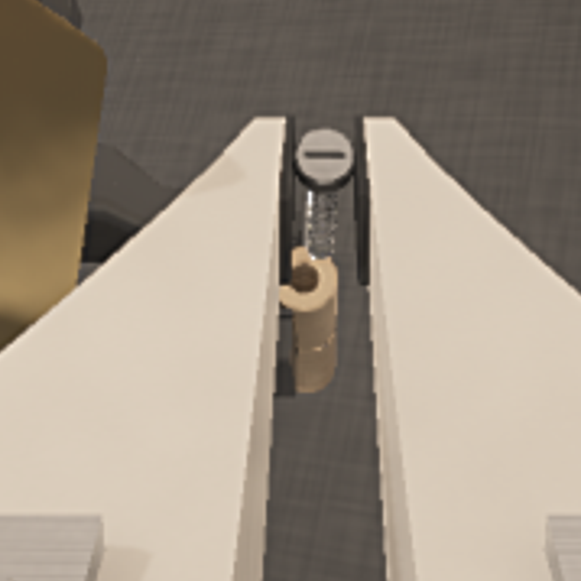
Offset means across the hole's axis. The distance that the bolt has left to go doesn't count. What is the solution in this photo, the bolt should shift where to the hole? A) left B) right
A

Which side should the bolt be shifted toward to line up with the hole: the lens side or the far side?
the lens side

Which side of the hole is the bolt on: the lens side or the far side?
the far side

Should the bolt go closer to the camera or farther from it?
Closer
